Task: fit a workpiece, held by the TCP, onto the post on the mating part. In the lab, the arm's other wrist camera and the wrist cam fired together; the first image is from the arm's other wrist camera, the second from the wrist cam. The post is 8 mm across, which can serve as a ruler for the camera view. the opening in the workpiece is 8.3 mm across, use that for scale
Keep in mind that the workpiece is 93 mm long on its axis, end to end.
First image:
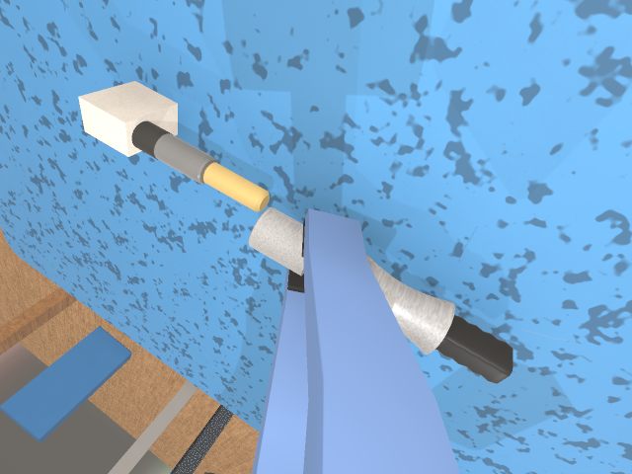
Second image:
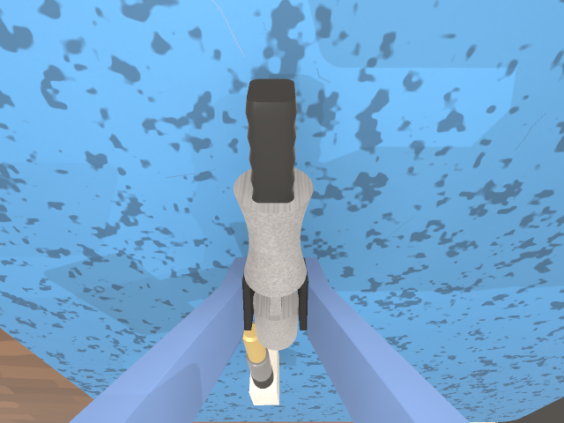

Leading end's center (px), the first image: [260, 226]
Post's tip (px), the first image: [264, 203]
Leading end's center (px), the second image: [276, 330]
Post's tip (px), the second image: [251, 330]
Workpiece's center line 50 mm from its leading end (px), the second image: [274, 241]
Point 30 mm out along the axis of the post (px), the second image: [240, 288]
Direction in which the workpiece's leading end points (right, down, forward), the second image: [0.00, 0.75, 0.67]
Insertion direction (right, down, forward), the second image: [0.05, 0.71, 0.71]
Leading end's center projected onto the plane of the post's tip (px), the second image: [276, 331]
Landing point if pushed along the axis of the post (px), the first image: [258, 225]

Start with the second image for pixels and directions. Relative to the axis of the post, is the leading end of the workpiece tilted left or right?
Left

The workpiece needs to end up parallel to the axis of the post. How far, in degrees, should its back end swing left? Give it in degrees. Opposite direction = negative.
3.5

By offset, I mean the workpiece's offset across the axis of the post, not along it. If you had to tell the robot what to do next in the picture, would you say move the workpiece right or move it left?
I'd say move it left.

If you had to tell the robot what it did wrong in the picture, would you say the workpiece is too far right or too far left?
I'd say it's too far right.

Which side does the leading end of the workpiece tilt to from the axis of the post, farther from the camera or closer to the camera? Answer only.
Closer

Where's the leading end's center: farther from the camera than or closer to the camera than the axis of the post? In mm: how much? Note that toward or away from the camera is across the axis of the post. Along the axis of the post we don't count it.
Closer, 2.8 mm

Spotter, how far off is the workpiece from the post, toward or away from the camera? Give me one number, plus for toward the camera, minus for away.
+2.8 mm
